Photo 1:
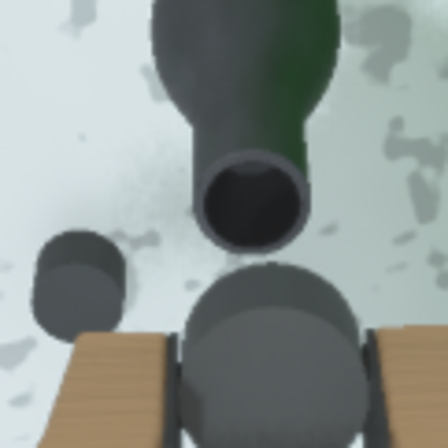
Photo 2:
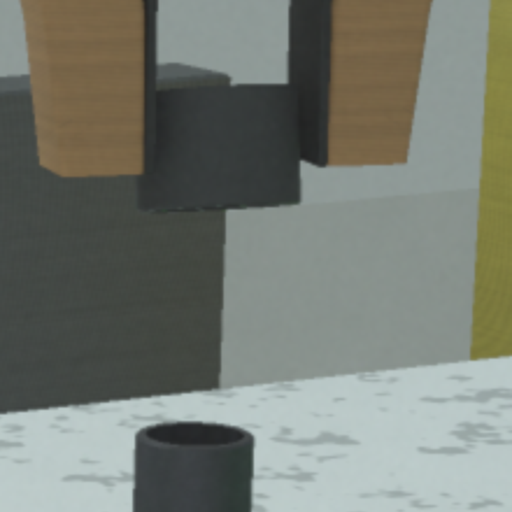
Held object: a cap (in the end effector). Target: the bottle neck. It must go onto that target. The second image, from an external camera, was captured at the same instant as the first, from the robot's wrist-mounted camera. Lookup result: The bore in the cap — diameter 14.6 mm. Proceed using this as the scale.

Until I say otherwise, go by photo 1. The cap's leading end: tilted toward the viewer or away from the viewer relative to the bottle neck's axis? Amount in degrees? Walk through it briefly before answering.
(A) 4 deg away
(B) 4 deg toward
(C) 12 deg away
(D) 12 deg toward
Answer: If it were straight, the cap would be seen about 33° from end-on
It's seen about 21° from end-on
Its back end leans 33 - 21 = 12° toward the viewer, so its leading end points away from the viewer
Answer: C
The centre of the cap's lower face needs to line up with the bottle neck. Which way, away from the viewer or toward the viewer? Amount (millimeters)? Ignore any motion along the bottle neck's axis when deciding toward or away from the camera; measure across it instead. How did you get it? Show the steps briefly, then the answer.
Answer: Photo 1: leading end at (271, 347), bottle neck at (252, 205)
Photo 2: leading end at (218, 208), bottle neck at (194, 434)
Let g be the gap along the axis, d the offset away from photo 1's camera, and s the offset to the right in photo 1
s ≈ 1.3 mm
In photo 1 it looks 13.6 mm out along the axis: 0.48 g + 0.87 d - 0.01 s = 13.6
In photo 2 it looks 24.4 mm out along the axis: 0.97 g - 0.23 d + 0.07 s = 24.4
Solving: g = 25.4 mm, d = 1.6 mm
Answer: 1.6 mm toward
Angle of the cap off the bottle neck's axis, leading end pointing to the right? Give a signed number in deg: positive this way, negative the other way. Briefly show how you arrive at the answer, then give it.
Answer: Leading end at (271, 347)
10 mm back along its center line: (272, 386)
If it were straight, that would be at (274, 407)
The difference has a component of 0.4 px to the left
At about 10.79 px/mm, that's 0.4 / 10.79 = 0.0 mm
Its back end leans asin(0.0 / 10) = 0° that way
Answer: 0
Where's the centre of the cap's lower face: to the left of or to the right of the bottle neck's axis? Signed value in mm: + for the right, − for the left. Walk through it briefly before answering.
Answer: Leading end at (271, 347), bottle neck at (252, 205)
Gap along the axis ≈ 25.4 mm
Pushed straight on, it lands at (264, 217)
Its miss has a component of 12.0 px to the right
Scale that way ≈ 9.26 px/mm
Offset = 12.0 / 9.26 = 1.3 mm
Answer: 1.3
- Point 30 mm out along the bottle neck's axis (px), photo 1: (258, 361)
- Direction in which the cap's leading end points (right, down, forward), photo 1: [0.01, -0.45, 0.89]
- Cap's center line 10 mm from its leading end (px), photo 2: (215, 115)
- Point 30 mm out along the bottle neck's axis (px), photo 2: (203, 164)
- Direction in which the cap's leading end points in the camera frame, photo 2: [0.05, 1.00, 0.06]
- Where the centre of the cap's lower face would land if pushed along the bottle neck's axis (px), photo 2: (210, 437)
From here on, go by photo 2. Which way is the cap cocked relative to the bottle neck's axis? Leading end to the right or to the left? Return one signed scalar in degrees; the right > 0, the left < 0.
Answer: 4
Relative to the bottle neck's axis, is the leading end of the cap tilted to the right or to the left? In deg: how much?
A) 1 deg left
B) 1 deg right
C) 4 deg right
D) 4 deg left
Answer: C
